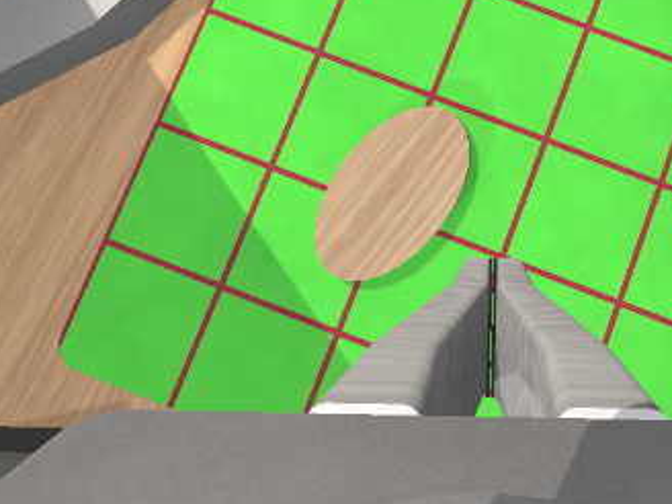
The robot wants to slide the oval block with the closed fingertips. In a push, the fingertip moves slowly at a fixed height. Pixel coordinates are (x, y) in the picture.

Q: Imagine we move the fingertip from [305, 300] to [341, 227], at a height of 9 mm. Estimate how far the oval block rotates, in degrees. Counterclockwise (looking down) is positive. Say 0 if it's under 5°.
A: -12
